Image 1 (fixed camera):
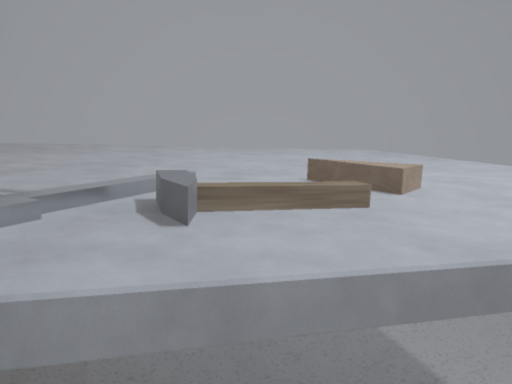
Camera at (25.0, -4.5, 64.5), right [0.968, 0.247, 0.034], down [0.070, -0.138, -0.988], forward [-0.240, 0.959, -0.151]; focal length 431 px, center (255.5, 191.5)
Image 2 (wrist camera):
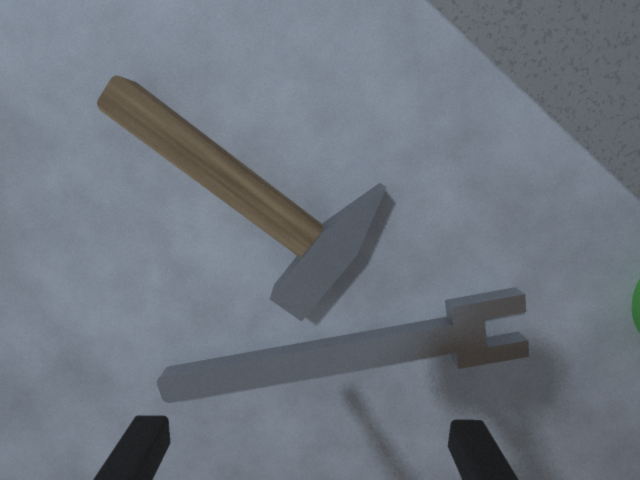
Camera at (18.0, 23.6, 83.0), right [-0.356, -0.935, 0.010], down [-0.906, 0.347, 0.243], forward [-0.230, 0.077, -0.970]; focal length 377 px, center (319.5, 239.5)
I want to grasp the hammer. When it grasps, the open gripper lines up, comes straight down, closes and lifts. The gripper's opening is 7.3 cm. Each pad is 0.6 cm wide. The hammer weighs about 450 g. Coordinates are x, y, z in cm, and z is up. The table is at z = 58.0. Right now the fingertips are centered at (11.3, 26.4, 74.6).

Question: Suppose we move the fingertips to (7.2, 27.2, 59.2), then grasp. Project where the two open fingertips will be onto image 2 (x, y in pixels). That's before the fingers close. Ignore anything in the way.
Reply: (270, 316) and (377, 318)

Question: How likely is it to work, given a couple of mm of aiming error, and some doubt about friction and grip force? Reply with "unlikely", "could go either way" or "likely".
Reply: unlikely
